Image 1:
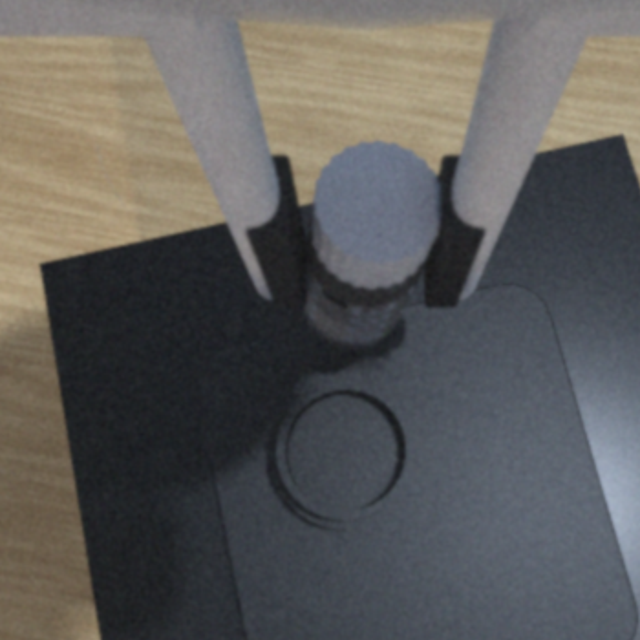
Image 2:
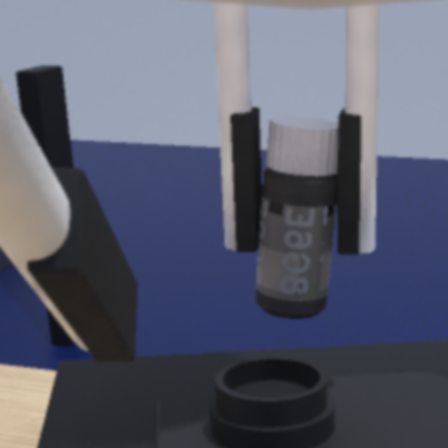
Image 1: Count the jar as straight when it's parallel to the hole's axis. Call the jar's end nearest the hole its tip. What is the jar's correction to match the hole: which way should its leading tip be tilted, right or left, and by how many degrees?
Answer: Right, 5 degrees
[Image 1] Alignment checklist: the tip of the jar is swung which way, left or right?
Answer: left
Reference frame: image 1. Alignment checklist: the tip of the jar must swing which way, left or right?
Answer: right
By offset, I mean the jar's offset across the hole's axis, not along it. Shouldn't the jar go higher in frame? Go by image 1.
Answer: No
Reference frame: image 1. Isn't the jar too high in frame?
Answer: Yes
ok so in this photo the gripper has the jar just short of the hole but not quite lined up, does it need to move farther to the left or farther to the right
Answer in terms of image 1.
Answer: farther to the left
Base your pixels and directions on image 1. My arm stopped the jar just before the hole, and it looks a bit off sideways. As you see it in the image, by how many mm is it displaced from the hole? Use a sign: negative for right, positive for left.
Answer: -1.4 mm
